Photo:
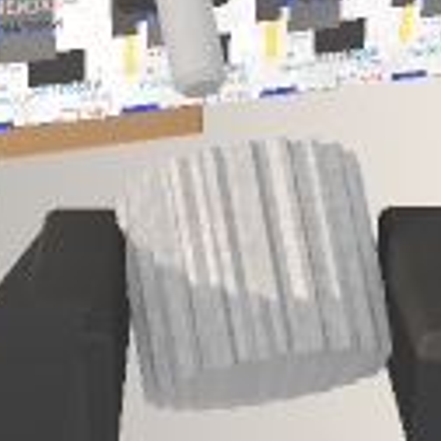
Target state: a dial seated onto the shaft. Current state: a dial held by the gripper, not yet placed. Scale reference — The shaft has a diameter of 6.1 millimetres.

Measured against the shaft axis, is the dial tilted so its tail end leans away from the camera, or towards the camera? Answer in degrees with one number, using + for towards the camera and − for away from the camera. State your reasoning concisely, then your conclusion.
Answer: Leading end at x=235, y=185
20 mm back along its center line: x=268, y=370
If it were straight, that would be at x=272, y=366
The difference has a component of 3.0 px away from the camera
At about 2.49 px/mm, that's 3.0 / 2.49 = 1.2 mm
Its tail end leans asin(1.2 / 20) = 3° that way, so its leading end points towards the camera
Answer: -3

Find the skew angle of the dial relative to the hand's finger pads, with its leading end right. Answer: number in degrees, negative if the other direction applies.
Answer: -9

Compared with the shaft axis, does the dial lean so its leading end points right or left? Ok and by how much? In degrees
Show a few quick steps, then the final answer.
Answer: Leading end at x=235, y=185
20 mm back along its center line: x=268, y=370
If it were straight, that would be at x=272, y=366
The difference has a component of 4.2 px left
At about 9.89 px/mm, that's 4.2 / 9.89 = 0.4 mm
Its tail end leans asin(0.4 / 20) = 1° that way, so its leading end points right
Answer: right, 1 degree

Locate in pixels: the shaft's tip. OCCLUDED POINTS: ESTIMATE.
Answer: x=201, y=89

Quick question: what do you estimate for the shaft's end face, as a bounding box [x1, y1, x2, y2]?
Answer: [183, 80, 220, 98]

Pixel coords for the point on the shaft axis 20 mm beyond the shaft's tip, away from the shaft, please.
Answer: x=235, y=260

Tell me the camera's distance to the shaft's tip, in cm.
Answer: 15.8 cm

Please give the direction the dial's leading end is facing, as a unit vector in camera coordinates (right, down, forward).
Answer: [-0.16, -0.96, 0.22]

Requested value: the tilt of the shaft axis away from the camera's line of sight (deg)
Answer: 64 degrees

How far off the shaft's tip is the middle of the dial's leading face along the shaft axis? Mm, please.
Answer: 12.7 mm

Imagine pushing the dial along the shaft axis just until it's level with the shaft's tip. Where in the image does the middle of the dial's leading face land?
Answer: x=214, y=77

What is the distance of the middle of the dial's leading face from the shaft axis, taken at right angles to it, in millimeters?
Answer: 2.8 mm

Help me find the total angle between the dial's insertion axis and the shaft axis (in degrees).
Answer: 4 degrees
